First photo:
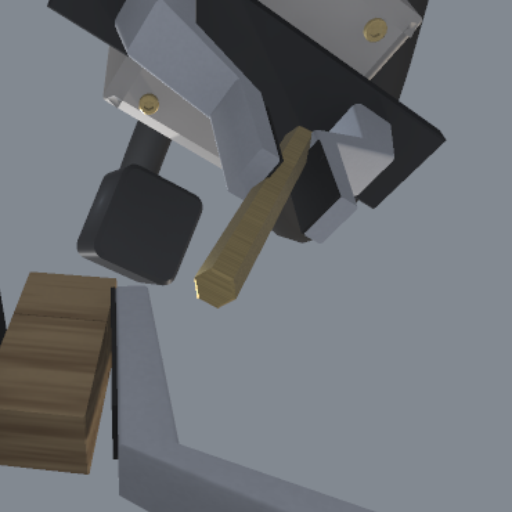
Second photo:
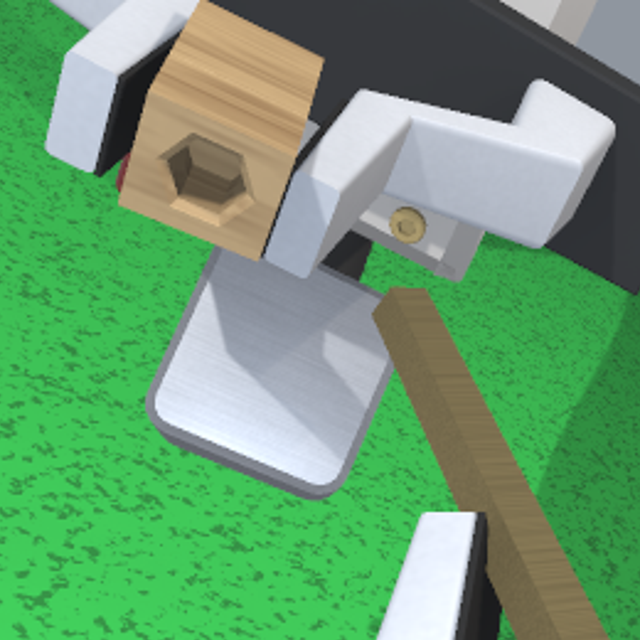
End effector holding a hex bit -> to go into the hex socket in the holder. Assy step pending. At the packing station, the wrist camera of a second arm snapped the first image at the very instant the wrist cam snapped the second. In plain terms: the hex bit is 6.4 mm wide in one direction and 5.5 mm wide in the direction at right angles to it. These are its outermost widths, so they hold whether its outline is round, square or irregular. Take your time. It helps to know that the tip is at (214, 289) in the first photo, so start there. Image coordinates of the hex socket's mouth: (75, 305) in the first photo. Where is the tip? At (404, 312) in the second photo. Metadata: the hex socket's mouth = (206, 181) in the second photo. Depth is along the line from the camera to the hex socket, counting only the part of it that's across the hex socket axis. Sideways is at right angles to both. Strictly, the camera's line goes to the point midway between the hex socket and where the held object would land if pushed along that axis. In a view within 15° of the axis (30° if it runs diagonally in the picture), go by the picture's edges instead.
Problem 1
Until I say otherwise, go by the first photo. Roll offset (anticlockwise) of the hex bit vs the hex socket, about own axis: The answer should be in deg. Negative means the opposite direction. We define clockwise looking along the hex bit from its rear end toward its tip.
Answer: 16

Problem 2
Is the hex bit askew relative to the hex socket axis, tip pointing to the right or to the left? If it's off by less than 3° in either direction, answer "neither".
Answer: left

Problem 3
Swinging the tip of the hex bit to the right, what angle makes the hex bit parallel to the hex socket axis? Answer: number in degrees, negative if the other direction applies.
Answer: 16

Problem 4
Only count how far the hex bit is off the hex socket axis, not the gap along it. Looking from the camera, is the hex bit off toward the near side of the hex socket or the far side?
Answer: Near side

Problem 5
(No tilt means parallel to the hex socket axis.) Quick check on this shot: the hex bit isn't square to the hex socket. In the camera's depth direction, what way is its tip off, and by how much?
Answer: Toward the camera, 5°

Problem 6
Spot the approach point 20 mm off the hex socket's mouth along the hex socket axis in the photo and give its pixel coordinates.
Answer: (98, 226)

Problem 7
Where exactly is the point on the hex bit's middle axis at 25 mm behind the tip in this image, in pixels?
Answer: (257, 214)

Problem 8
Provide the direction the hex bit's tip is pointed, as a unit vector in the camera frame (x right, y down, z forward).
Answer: [-0.39, 0.54, -0.75]

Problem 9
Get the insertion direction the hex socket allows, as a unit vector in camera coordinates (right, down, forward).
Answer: [-0.13, 0.67, -0.73]

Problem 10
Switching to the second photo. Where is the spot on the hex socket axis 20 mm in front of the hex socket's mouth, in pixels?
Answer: (158, 299)

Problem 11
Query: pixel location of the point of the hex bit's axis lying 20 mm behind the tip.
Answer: (465, 436)

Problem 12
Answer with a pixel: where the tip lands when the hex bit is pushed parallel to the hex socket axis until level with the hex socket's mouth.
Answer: (405, 303)

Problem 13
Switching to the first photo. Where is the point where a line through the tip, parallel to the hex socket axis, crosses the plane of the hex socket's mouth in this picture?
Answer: (213, 296)
